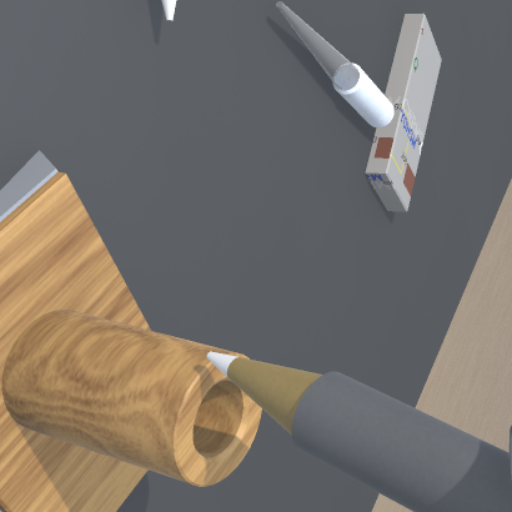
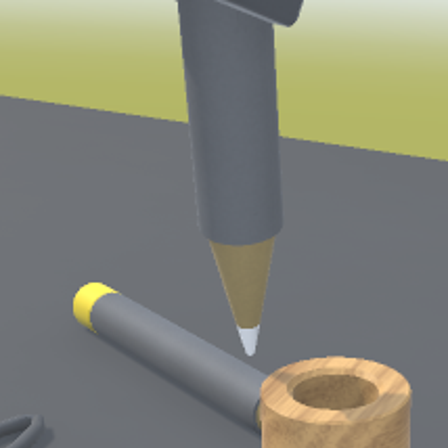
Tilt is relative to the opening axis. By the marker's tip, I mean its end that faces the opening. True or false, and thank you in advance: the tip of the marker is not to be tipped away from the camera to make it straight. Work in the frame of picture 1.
True
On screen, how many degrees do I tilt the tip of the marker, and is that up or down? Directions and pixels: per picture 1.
10°, down
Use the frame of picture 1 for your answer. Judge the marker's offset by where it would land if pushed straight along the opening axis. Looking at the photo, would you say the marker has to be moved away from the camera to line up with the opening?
Yes
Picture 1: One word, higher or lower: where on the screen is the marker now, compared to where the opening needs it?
higher
